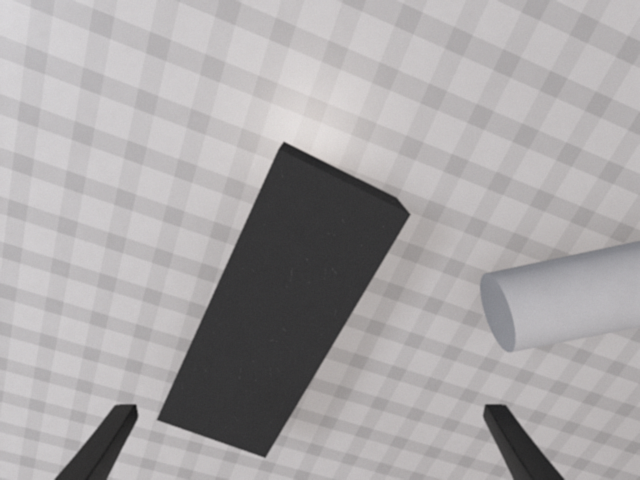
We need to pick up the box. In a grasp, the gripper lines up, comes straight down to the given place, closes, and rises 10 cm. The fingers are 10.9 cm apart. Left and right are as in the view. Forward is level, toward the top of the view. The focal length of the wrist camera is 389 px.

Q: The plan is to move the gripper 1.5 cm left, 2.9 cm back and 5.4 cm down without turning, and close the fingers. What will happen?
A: It's held firmly, and lifts cleanly.

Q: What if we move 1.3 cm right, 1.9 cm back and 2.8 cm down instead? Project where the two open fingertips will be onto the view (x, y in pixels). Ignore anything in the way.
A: [209, 395] and [482, 395]
